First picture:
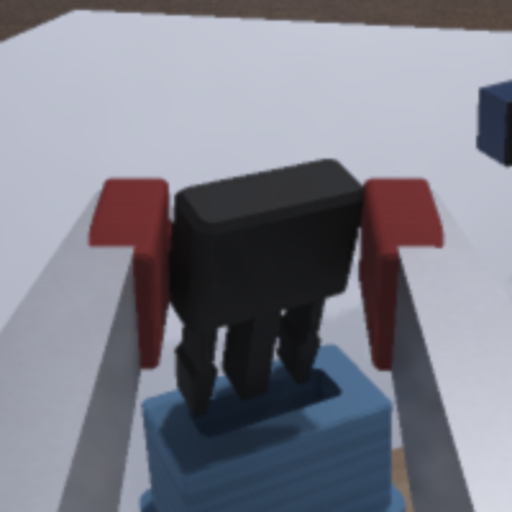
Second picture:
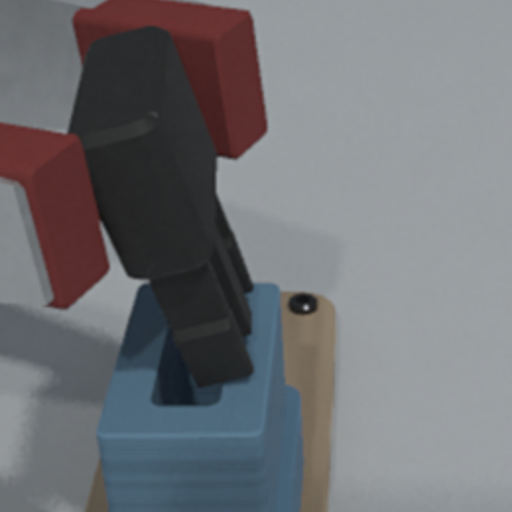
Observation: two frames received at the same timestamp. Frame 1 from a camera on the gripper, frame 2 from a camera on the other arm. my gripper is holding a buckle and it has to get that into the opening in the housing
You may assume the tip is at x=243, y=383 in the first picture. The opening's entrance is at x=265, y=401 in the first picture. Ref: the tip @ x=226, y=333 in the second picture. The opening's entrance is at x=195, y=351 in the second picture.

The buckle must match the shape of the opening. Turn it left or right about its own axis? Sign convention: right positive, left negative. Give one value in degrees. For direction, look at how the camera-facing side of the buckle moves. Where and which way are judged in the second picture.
-4
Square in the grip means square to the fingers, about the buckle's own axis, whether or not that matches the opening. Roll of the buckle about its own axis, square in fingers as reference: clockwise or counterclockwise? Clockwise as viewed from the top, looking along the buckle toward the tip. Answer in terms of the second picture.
counterclockwise
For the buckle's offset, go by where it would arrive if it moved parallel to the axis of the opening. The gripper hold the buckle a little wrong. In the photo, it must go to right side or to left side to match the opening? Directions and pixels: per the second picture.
Left side
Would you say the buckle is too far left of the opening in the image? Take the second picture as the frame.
No
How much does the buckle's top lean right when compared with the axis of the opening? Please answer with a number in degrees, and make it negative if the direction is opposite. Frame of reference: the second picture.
-15
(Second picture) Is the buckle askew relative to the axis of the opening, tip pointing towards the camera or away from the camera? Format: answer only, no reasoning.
away
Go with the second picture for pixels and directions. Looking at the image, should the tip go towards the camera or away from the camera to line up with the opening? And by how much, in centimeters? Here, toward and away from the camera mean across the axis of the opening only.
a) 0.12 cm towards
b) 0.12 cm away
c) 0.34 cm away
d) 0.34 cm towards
a
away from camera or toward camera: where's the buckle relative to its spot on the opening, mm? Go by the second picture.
away from camera, 1.2 mm
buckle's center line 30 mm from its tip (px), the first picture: x=269, y=220
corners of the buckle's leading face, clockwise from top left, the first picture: x=175, y=384, x=287, y=350, x=309, y=381, x=195, y=418
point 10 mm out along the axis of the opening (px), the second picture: x=188, y=280
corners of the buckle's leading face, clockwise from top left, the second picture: x=202, y=295, x=253, y=282, x=253, y=374, x=197, y=389
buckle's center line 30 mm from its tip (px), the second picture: x=134, y=119
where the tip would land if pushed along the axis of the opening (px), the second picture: x=227, y=343
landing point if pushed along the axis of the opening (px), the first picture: x=244, y=391
